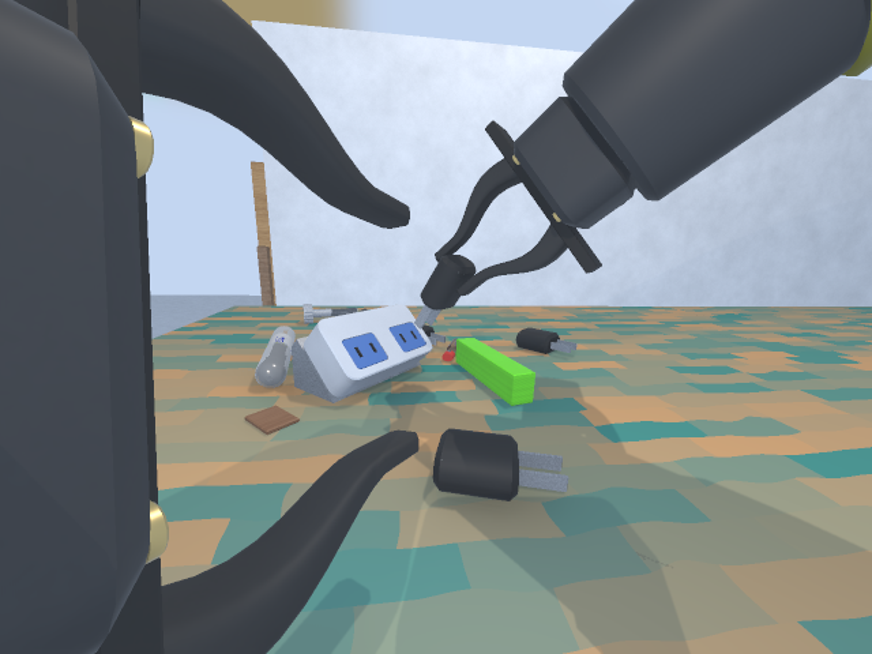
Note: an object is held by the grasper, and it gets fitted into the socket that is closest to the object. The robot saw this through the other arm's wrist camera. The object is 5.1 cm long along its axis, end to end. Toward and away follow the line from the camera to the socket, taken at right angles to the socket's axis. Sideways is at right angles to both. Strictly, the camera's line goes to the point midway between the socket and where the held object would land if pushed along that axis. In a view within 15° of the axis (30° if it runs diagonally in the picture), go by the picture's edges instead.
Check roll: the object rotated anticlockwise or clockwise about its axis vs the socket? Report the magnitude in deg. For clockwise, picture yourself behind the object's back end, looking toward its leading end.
anticlockwise, 2°
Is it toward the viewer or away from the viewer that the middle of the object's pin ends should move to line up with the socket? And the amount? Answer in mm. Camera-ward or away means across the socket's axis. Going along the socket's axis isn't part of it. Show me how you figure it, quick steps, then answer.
Leading end at (422, 324), socket at (408, 336)
Gap along the axis ≈ 25.9 mm
Pushed straight in, it lands at (401, 344)
Its miss has a component of 10.7 px toward the viewer
Scale that way ≈ 0.87 px/mm
Offset = 10.7 / 0.87 = 12.3 mm
=> away, 12.3 mm
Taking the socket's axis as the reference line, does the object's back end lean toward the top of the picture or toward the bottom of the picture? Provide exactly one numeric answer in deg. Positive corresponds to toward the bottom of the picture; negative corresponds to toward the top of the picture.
-13
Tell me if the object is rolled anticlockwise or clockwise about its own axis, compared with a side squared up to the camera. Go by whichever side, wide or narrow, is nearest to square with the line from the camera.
clockwise
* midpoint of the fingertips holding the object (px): (449, 276)
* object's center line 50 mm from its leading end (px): (460, 262)
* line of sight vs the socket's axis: 51°
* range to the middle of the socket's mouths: 25.9 cm
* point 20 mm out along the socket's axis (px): (424, 321)
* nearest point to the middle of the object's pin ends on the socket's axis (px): (428, 316)
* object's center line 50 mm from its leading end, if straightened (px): (471, 276)
